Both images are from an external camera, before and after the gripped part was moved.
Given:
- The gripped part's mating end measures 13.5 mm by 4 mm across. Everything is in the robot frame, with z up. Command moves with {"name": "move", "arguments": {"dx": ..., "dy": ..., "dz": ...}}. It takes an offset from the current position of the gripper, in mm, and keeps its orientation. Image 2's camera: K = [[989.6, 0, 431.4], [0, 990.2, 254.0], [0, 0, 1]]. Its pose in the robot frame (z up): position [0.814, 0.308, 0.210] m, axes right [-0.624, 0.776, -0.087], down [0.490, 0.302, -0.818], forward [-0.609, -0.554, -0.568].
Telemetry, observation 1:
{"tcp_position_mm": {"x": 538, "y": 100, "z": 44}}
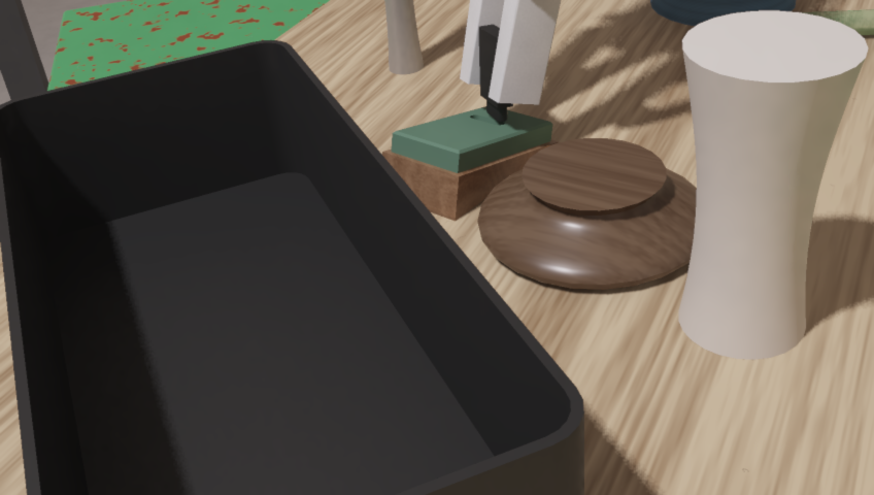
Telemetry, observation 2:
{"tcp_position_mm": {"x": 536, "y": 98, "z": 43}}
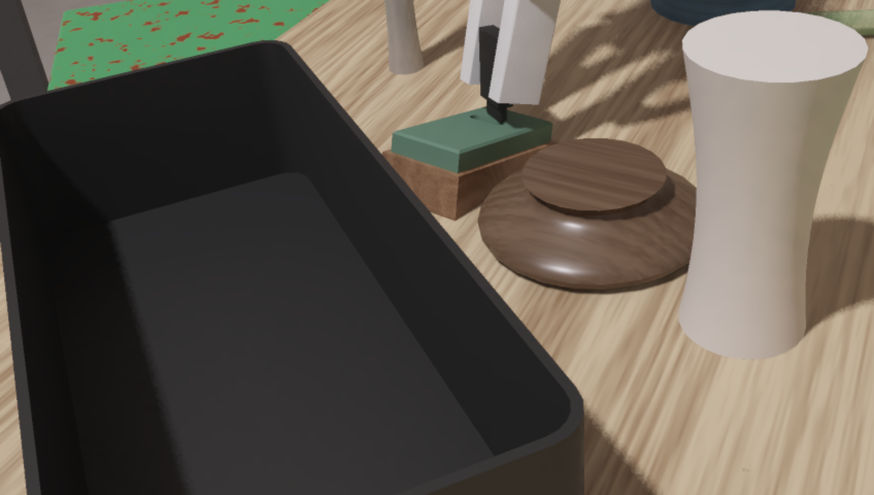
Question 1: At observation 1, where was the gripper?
{"x": 538, "y": 100, "z": 44}

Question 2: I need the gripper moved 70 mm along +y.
{"name": "move", "arguments": {"dx": 0, "dy": 70, "dz": 0}}
